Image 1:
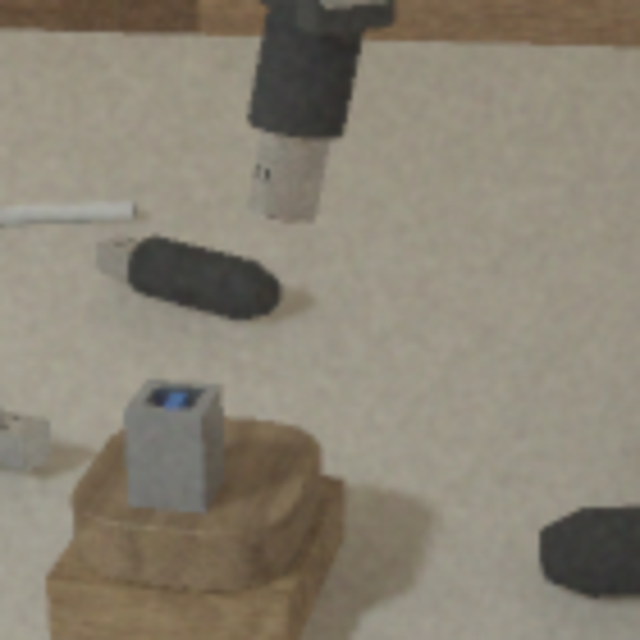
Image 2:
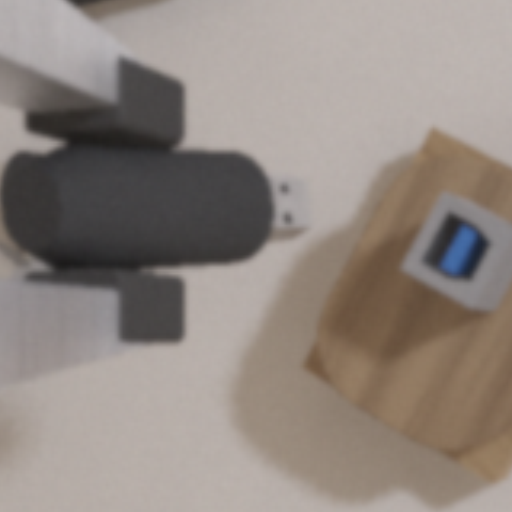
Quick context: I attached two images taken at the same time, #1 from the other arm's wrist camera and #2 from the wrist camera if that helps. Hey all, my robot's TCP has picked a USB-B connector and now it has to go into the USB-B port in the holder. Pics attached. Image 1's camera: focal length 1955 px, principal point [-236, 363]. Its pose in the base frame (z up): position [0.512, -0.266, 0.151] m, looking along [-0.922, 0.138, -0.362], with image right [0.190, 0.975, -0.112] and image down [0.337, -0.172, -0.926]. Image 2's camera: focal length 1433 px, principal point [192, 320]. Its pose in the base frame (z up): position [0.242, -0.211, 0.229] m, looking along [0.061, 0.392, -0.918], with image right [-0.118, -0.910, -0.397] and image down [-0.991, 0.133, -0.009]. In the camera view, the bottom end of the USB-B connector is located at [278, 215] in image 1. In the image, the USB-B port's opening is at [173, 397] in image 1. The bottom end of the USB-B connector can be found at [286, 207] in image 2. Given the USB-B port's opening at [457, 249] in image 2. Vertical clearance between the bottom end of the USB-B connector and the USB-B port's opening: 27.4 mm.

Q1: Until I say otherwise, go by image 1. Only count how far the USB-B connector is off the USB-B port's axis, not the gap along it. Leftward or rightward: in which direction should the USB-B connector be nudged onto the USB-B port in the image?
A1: Leftward
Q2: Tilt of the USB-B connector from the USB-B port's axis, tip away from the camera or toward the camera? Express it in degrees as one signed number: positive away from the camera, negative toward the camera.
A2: -8
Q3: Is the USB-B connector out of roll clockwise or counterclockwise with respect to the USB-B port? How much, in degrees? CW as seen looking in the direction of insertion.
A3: Counterclockwise, 35°
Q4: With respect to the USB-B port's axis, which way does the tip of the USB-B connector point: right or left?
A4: Left
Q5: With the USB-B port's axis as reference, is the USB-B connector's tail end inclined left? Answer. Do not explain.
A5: No
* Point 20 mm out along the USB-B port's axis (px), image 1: [168, 269]
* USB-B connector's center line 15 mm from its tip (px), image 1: [298, 109]
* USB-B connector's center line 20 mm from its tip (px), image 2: [189, 208]
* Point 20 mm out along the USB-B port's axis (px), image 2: [420, 240]
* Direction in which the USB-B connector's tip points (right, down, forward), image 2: [0.59, -0.07, 0.80]
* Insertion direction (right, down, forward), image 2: [0.40, 0.01, 0.92]
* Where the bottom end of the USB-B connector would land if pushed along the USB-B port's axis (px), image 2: [351, 223]
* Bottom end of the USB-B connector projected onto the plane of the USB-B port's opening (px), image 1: [281, 394]
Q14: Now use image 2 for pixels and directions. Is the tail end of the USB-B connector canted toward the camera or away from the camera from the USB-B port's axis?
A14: Away
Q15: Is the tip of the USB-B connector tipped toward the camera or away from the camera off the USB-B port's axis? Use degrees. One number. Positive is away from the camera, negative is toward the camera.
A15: -12
